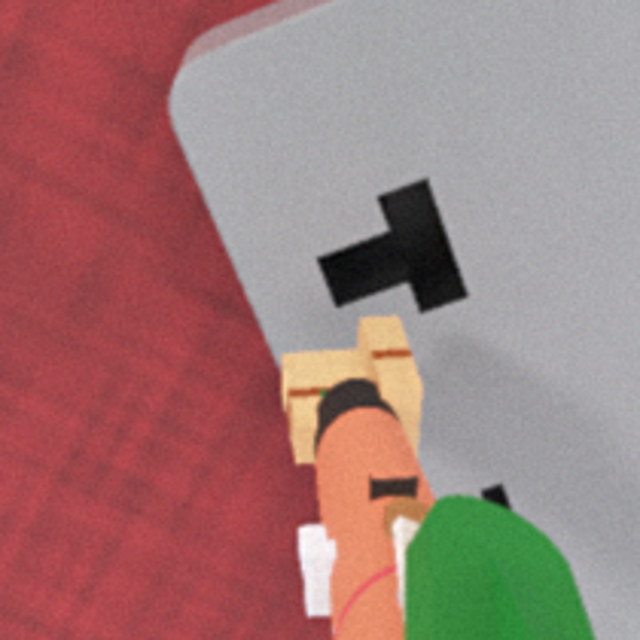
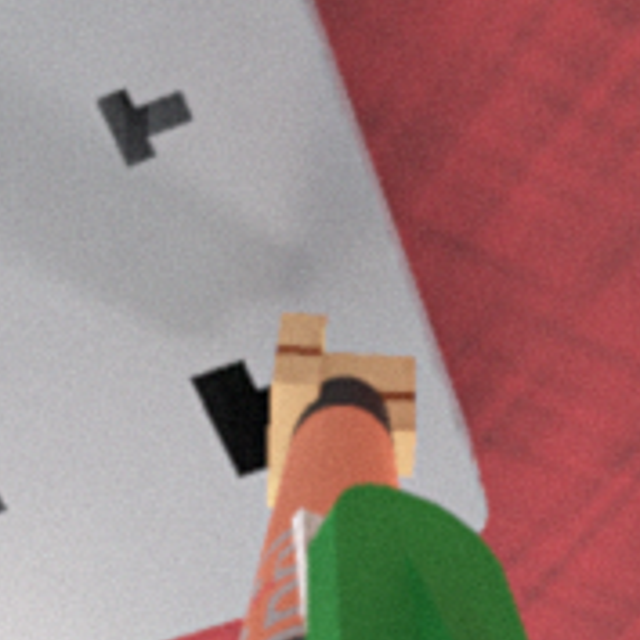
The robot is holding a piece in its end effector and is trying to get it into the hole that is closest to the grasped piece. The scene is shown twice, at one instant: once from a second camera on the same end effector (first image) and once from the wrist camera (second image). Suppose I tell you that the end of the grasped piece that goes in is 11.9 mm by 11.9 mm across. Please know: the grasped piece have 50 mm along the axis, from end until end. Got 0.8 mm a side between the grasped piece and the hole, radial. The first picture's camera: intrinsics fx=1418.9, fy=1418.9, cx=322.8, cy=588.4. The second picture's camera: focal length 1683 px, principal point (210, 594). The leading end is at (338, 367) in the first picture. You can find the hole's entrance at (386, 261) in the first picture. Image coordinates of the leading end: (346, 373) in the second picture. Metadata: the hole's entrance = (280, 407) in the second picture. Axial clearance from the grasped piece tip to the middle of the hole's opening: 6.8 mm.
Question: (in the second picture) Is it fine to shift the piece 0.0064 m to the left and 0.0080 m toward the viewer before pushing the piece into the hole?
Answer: Not yet. That move goes the wrong way. Swing the piece's tail end 7° to the right and 10° away from the viewer, pivoting on its leading end. Roll it 22° anticlockwise, as seen from its tail end. Shift the piece 0.0064 m to the left and 0.0080 m away from the viewer. Then slide it straight in.
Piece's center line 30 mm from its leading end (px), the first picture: (386, 551)
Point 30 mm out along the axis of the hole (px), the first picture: (395, 383)
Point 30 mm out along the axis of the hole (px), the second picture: (311, 630)
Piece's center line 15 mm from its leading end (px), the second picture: (340, 460)
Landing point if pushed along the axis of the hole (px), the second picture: (338, 329)
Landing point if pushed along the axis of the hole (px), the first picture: (338, 341)
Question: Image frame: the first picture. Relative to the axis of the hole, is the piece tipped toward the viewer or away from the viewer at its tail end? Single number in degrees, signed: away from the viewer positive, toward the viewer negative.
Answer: +9
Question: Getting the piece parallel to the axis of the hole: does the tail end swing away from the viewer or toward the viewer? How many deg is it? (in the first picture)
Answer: Toward, 9°
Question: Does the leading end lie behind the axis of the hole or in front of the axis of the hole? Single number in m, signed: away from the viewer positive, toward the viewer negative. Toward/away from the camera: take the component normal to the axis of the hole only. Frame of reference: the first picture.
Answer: +0.0088
